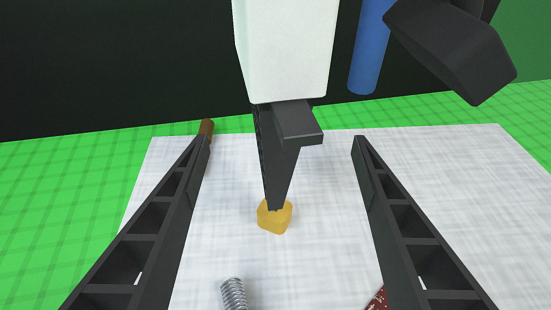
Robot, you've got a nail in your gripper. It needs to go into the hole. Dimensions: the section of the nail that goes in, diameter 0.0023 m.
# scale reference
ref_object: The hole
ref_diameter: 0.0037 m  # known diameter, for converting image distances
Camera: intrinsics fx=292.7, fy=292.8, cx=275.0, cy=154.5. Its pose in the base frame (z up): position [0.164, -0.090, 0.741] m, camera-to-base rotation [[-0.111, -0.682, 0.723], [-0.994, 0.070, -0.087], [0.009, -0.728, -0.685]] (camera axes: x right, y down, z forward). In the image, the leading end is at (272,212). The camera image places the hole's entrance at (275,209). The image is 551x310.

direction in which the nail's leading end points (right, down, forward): [-0.06, 0.56, 0.83]
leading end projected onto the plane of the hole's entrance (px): (272,213)
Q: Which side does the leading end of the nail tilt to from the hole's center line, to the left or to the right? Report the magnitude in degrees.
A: Hard to tell from this view: somewhere between 20.0 degrees left and 44.0 degrees right. A closer look or another angle would help.
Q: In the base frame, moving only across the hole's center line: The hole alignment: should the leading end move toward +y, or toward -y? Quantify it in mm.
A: 3.6 mm -y
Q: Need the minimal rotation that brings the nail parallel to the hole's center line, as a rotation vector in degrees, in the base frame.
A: [-1, 13, 0]
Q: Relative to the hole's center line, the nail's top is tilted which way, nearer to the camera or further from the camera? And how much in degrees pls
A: Hard to tell from this view: probably between 63.0 degrees nearer and 15.0 degrees further. I'd look again from closer, or from another side.
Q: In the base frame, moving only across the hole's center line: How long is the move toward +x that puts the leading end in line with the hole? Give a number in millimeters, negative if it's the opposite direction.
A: 3.3
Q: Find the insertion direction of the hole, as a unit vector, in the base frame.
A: [0.00, 0.00, -1.00]
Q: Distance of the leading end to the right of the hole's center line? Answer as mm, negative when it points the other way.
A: -3.2
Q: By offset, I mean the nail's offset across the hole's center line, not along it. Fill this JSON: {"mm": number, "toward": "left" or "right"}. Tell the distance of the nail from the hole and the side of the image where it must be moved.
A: {"mm": 3.2, "toward": "right"}
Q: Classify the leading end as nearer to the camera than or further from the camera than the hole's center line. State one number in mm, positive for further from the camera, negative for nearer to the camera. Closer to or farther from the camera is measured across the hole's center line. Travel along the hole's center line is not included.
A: -3.7
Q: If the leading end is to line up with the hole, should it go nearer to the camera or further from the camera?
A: further
